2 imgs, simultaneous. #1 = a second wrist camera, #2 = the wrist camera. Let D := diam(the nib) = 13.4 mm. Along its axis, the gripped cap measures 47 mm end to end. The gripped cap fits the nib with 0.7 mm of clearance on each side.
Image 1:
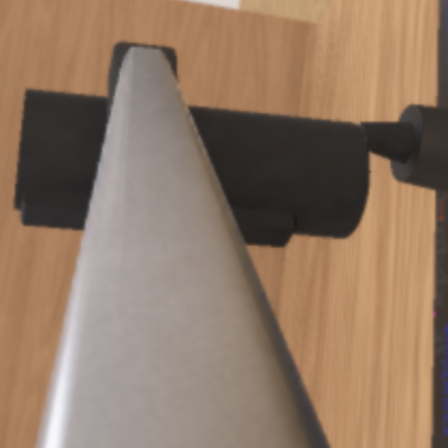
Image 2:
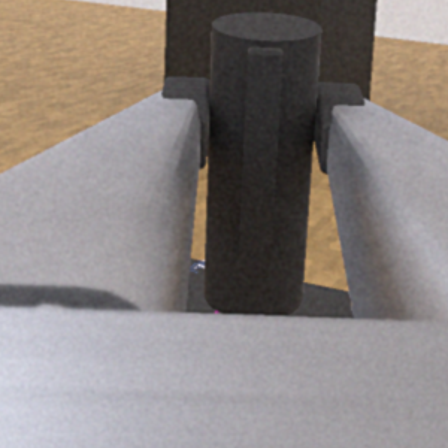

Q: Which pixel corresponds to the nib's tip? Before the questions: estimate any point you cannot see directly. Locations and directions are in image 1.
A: (359, 134)
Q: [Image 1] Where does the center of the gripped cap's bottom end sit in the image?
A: (347, 180)
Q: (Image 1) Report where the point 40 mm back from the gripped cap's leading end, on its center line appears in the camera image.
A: (70, 153)
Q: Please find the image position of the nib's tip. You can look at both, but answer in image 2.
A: (252, 283)
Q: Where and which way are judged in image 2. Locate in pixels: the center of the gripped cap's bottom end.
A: (253, 294)
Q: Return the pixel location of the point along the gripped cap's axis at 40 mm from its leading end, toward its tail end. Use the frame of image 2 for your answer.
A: (264, 69)
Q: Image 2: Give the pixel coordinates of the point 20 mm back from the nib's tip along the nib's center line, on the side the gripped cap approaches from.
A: (258, 178)
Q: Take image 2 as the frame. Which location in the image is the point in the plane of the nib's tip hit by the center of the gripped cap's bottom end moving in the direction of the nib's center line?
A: (252, 308)
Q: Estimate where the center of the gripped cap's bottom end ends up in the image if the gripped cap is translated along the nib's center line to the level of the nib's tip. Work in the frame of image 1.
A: (364, 183)
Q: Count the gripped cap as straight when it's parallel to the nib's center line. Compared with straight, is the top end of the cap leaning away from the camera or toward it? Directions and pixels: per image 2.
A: Toward
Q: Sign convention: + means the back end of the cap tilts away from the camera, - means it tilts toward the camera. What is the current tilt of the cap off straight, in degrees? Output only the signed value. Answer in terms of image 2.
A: -5.4
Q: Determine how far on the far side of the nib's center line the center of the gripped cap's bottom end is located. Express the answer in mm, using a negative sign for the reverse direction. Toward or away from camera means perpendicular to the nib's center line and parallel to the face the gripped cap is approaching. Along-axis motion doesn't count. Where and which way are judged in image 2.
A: -9
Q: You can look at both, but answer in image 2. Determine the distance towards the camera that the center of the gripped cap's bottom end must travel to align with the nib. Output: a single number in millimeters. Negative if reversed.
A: -9
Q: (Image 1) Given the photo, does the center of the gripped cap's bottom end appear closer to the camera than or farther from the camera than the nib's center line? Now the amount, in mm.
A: closer, 6 mm
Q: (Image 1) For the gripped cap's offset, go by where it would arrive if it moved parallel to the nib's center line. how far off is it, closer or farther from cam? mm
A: closer, 6 mm
